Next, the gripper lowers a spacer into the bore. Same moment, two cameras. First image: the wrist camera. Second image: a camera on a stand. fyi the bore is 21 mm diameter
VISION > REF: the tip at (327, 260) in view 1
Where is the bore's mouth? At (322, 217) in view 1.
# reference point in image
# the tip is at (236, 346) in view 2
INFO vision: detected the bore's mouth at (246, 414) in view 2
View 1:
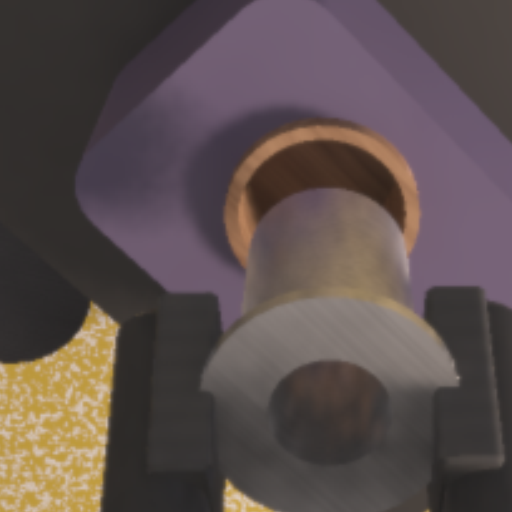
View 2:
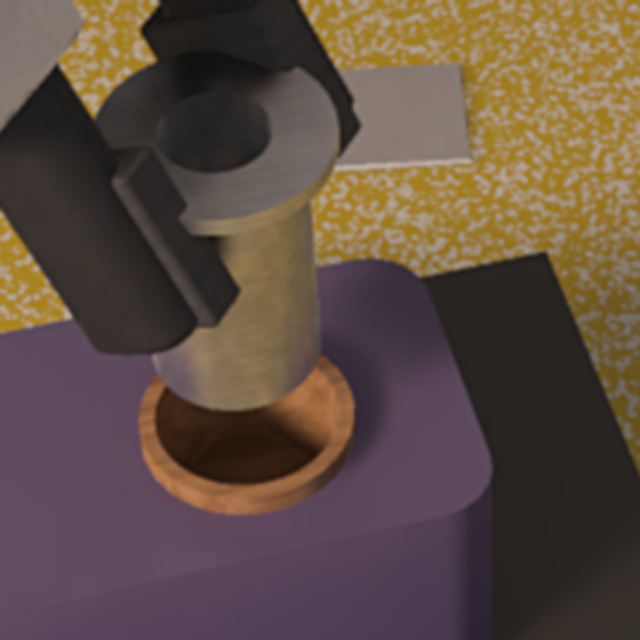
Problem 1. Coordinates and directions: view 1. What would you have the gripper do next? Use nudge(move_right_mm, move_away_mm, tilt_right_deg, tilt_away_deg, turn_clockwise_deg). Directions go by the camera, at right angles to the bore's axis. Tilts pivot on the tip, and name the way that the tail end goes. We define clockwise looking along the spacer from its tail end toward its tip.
nudge(-0.5, 0.0, 0, 0, 0)
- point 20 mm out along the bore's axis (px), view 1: (323, 293)
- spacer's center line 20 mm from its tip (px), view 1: (328, 348)
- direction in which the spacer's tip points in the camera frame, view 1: [-0.02, -0.39, 0.92]
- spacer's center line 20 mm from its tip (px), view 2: (223, 216)
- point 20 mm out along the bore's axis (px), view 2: (234, 292)
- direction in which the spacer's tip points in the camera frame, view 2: [0.01, 0.61, 0.79]
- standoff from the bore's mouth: 12 mm
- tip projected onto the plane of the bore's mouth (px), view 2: (244, 417)
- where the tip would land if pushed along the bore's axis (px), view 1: (326, 217)
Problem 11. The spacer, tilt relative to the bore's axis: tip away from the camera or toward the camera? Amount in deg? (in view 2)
0.0°
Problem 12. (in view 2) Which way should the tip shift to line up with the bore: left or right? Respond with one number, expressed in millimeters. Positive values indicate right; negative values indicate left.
0
